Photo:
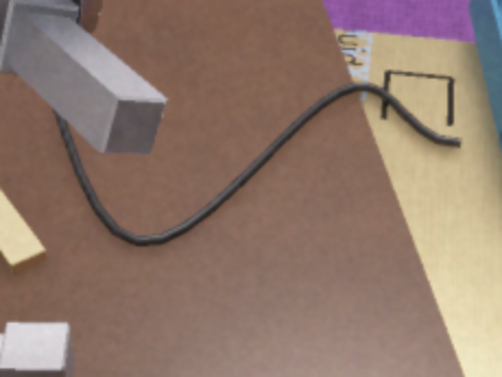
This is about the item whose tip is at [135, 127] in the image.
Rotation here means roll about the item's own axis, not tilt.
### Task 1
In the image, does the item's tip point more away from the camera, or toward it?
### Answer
toward

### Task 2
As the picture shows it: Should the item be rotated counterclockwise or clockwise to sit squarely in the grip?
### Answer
counterclockwise

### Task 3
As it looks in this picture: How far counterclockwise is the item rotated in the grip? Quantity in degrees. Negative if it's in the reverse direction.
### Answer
-16

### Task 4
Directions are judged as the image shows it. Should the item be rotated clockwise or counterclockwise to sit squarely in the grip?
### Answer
counterclockwise
